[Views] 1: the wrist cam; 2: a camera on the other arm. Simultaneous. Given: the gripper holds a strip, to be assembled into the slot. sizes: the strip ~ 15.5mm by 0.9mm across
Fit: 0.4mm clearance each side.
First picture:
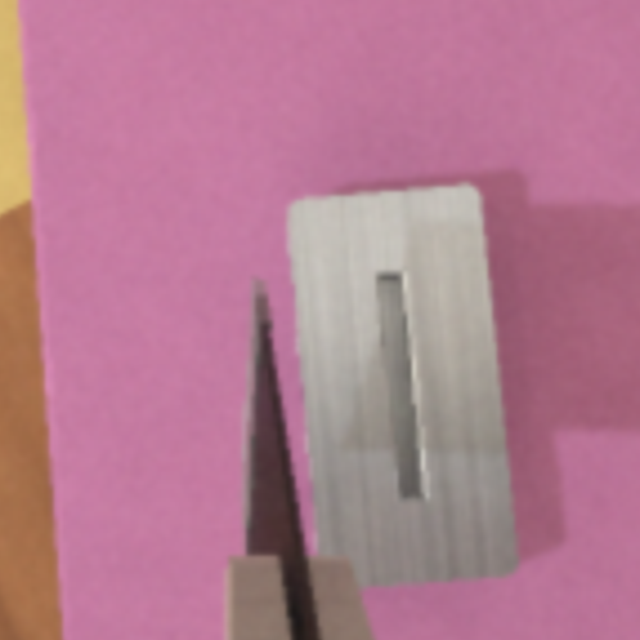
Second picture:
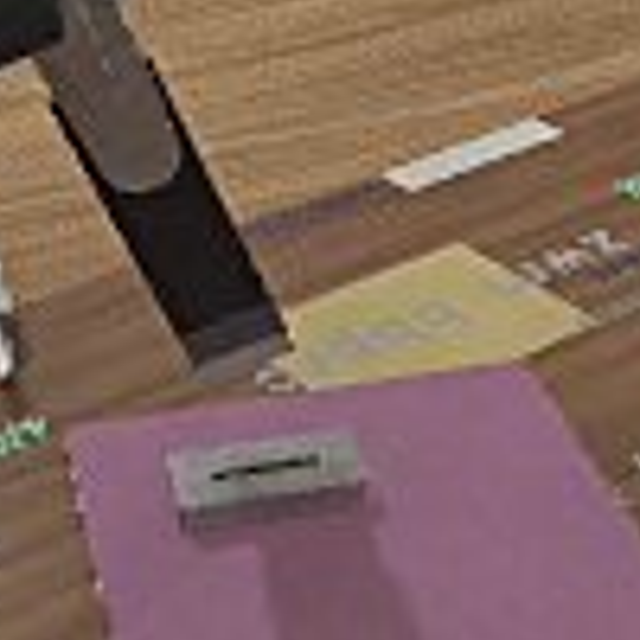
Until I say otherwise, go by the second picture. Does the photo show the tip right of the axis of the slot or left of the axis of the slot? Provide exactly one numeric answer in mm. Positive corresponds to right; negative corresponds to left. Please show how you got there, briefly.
Tip at (250, 366), slot at (266, 467)
Gap along the axis ≈ 11.3 mm
Pushed straight in, it lands at (252, 427)
Its miss has a component of 12.4 px left
Scale that way ≈ 6.47 px/mm
Offset = 12.4 / 6.47 = 1.9 mm
Answer: -1.9
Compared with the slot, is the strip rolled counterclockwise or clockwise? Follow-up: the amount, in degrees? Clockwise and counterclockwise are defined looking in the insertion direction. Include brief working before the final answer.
Across its tip, its midline runs from (204, 385) to (296, 348)
Matched to the slot, that would run from (205, 388) to (295, 344)
So it's rolled about 7° clockwise
Answer: 7° clockwise
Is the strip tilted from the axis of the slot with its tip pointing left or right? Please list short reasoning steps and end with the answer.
Tip at (250, 366)
30 mm back along its center line: (169, 214)
If it were straight, that would be at (242, 191)
The difference has a component of 74.0 px left
At about 6.95 px/mm, that's 74.0 / 6.95 = 10.6 mm
Its tail end leans asin(10.6 / 30) = 21° that way, so its tip points right
Answer: Right
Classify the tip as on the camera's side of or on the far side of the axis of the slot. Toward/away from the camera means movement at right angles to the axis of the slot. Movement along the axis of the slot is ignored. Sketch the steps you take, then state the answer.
Tip at (250, 366), slot at (266, 467)
Gap along the axis ≈ 11.3 mm
Pushed straight in, it lands at (252, 427)
Its miss has a component of 40.1 px away from the camera
Scale that way ≈ 3.73 px/mm
Offset = 40.1 / 3.73 = 10.8 mm
Answer: Far side
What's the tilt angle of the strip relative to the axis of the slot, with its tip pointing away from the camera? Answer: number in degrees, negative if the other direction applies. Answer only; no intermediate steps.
5
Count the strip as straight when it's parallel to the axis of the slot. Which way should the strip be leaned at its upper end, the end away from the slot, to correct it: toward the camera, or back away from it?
Back away from it
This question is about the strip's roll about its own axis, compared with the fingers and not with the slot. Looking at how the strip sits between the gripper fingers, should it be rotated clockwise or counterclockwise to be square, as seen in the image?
Counterclockwise
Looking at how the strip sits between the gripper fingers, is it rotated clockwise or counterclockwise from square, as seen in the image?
Clockwise
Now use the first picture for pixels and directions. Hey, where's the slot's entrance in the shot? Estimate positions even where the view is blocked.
(401, 385)
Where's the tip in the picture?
(252, 388)
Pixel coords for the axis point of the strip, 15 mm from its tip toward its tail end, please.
(262, 472)
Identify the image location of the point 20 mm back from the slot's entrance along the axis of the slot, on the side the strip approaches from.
(426, 373)
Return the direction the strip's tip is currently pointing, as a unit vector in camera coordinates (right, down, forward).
[0.00, -0.24, 0.97]
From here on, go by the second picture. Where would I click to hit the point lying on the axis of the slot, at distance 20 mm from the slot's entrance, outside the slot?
(262, 355)
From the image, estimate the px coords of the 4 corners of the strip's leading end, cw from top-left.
(204, 383), (296, 346), (297, 349), (204, 386)
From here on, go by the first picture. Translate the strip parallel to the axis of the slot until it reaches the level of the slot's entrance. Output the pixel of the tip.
(253, 394)
